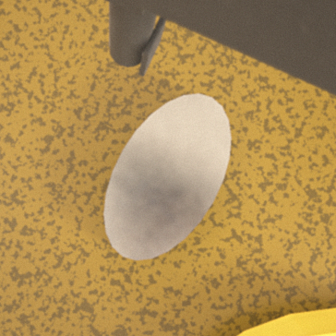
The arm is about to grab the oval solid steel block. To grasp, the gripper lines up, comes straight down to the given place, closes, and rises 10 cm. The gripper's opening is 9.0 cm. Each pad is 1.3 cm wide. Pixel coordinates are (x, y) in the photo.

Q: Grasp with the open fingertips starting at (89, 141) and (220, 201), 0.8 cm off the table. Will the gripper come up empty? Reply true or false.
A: false
